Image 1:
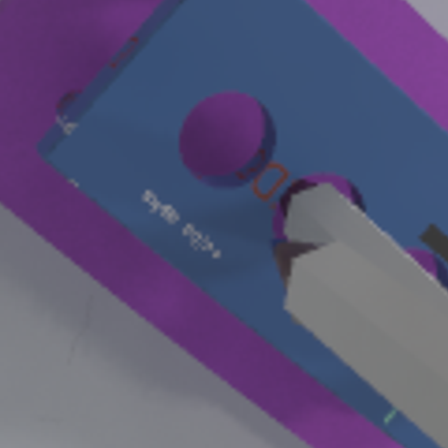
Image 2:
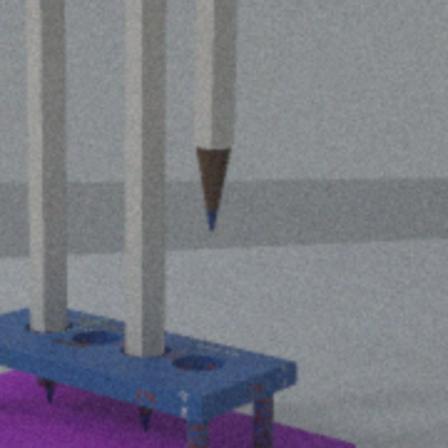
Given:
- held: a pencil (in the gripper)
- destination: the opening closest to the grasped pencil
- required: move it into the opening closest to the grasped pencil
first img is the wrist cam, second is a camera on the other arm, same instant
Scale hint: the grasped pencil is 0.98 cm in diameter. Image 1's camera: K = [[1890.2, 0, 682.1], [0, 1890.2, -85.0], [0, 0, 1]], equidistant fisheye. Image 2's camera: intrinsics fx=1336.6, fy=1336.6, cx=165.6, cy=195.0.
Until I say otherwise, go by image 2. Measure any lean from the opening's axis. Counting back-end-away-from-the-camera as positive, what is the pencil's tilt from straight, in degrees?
-5 degrees
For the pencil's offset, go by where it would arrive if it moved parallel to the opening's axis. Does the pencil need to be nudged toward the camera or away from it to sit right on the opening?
Toward it
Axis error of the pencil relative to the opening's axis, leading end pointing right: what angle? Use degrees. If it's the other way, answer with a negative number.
-1
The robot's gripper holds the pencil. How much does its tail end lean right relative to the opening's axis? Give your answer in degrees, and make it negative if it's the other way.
1
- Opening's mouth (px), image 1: (227, 140)
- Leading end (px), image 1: (273, 242)
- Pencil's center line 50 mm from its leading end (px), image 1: (437, 374)
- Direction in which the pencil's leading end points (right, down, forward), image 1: [-0.47, -0.06, 0.88]
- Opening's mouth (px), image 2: (198, 363)
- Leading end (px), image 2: (211, 230)
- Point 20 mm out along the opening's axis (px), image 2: (199, 279)
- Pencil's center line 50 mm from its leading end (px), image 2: (217, 12)
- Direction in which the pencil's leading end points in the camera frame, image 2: [-0.01, 0.96, 0.26]
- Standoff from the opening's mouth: 30.8 mm
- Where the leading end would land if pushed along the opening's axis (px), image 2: (210, 359)
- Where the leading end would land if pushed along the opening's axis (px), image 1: (204, 163)
